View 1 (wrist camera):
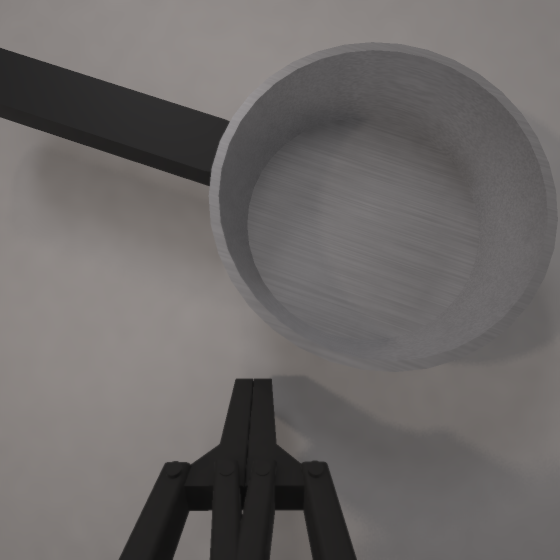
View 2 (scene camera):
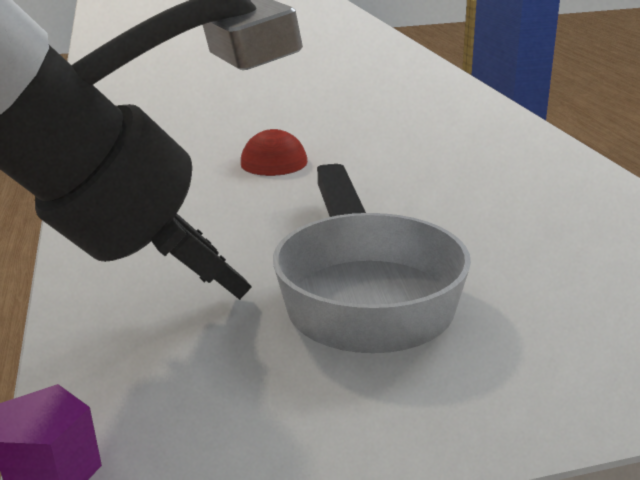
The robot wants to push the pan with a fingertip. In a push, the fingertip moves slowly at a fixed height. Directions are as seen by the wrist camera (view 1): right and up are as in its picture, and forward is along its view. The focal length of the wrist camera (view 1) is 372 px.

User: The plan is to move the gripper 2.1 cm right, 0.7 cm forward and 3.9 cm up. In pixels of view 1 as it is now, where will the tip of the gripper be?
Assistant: (307, 290)

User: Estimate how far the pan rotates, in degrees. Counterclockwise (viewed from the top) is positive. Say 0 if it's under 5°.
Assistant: 0

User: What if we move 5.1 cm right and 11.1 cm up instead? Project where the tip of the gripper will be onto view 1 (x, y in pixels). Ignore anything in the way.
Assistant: (383, 106)

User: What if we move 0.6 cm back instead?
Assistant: (252, 394)

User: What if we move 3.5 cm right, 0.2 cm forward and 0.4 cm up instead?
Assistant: (342, 377)
